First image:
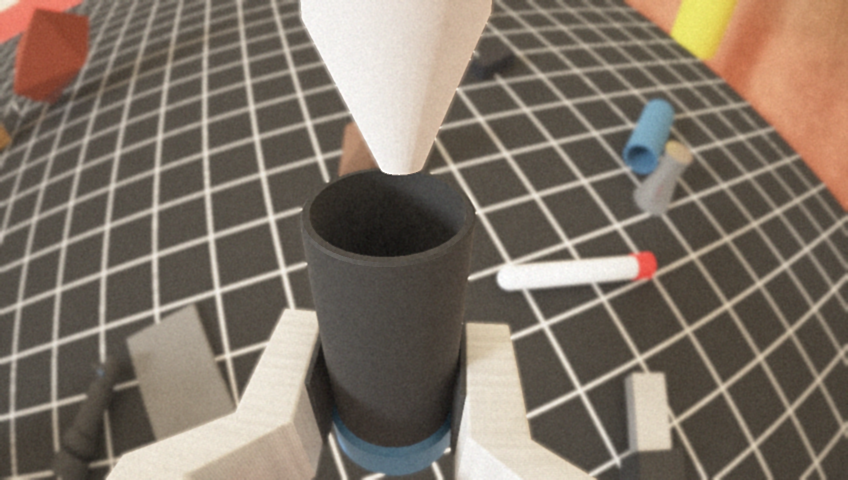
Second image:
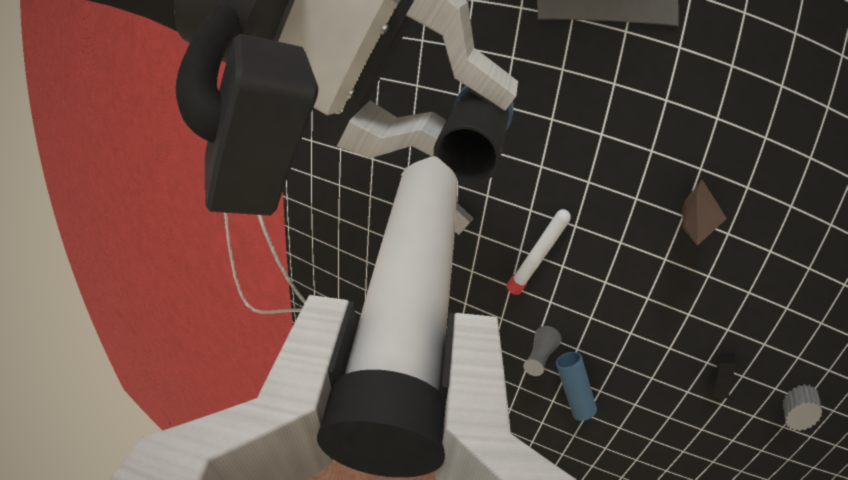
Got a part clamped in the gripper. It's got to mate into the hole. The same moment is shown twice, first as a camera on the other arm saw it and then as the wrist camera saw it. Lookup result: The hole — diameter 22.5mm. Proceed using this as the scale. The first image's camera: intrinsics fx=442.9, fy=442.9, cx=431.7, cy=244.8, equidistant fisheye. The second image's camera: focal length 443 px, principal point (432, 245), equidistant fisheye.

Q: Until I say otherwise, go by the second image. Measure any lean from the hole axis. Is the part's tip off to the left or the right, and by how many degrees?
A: The left, 7°

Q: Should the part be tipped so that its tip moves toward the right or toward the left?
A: Its tip should move toward the right.

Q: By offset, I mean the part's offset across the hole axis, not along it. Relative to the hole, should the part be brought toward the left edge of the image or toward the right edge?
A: It should be brought toward the right edge.

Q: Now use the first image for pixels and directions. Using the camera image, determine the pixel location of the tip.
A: (401, 166)

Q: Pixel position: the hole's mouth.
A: (387, 207)

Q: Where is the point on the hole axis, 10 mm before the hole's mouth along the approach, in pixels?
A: (387, 142)

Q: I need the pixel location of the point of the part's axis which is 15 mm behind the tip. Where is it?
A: (397, 28)

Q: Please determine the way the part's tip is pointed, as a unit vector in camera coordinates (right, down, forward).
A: [0.01, 0.86, 0.51]

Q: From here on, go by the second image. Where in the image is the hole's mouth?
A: (466, 156)

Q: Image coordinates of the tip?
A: (433, 162)

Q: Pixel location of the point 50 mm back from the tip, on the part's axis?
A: (417, 250)

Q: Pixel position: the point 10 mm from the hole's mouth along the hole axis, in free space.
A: (461, 168)

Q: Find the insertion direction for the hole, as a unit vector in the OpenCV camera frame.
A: [0.22, -0.59, 0.78]

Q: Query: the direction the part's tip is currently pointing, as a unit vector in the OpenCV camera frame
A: [0.09, -0.61, 0.79]

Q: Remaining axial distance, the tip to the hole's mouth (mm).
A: 11.6 mm

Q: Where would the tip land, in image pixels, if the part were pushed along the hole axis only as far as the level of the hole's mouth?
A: (440, 148)

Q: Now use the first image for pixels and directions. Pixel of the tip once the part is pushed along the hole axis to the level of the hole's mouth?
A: (401, 249)
